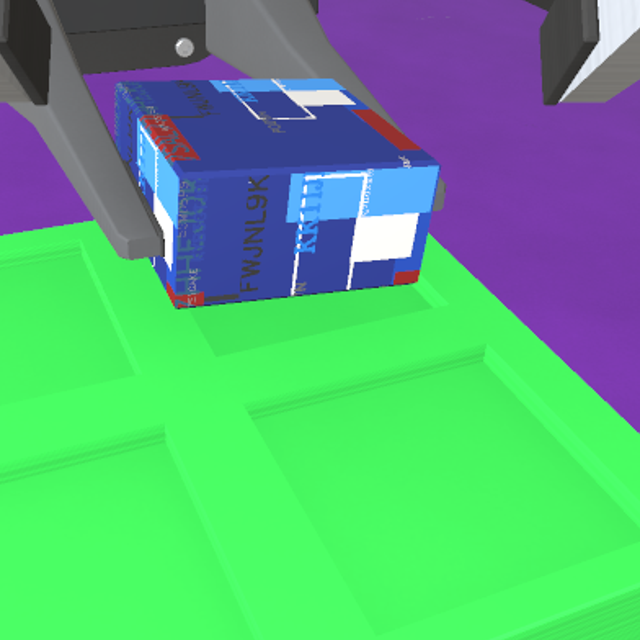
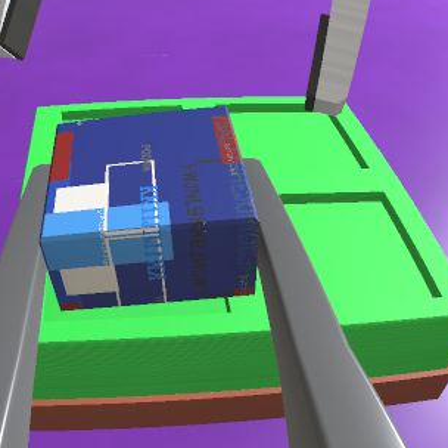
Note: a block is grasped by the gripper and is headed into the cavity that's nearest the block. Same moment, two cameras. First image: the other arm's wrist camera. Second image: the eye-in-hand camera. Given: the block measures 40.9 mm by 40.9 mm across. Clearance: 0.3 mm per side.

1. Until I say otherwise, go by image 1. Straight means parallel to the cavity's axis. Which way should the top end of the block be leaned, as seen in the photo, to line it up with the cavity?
Left
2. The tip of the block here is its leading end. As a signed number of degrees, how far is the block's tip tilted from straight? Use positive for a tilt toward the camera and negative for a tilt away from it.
+4°
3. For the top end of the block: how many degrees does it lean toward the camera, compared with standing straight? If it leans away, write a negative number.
-4°
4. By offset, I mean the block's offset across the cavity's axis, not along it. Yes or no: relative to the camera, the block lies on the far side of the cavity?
No
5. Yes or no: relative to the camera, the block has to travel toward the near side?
No
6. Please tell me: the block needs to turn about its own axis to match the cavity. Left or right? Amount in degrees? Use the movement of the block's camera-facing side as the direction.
2° right
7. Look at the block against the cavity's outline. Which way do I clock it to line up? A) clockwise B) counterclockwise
B
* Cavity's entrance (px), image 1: x=287, y=264
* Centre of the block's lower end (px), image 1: x=258, y=239
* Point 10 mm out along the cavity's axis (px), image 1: x=290, y=214
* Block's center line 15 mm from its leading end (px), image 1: x=265, y=157
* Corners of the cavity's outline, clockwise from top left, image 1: x=142, y=228, x=342, y=194, x=449, y=304, x=215, y=357
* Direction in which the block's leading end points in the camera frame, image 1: [-0.11, 0.84, 0.53]
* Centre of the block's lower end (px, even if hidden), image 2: x=153, y=237
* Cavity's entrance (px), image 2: x=131, y=252
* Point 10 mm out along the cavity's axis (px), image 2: x=130, y=220
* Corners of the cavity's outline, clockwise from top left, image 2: x=51, y=204, x=205, y=196, x=231, y=312, x=39, y=321
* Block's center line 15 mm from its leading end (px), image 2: x=147, y=187
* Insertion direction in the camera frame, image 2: [0.08, 0.72, 0.69]
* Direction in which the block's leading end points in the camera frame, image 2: [0.16, 0.68, 0.71]
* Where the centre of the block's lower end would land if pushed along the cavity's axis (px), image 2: x=153, y=254
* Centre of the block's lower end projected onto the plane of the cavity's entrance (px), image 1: x=257, y=266
